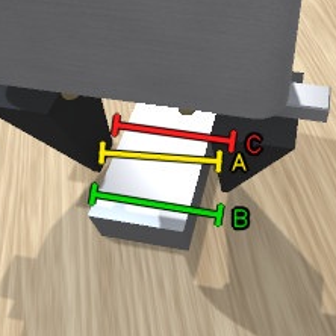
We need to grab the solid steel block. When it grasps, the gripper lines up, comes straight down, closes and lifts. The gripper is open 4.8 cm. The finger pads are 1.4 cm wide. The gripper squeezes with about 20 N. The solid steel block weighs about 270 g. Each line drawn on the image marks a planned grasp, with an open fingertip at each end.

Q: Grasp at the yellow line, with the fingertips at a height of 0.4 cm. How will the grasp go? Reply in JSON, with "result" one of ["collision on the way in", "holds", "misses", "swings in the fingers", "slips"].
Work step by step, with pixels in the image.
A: Open fingertips: (102, 152) and (218, 161)
Way in: clear.
The fingers overlap it by 1.3 cm from their tips.
Width at the pads: 3.2 cm
Once gripped, the pads press on it head-on.
Weight: about 270 g
Center of mass: (165, 158), 0.3 cm horizontally from the middle of where it's gripped
The pads can hold that.
Answer: {"result": "holds"}
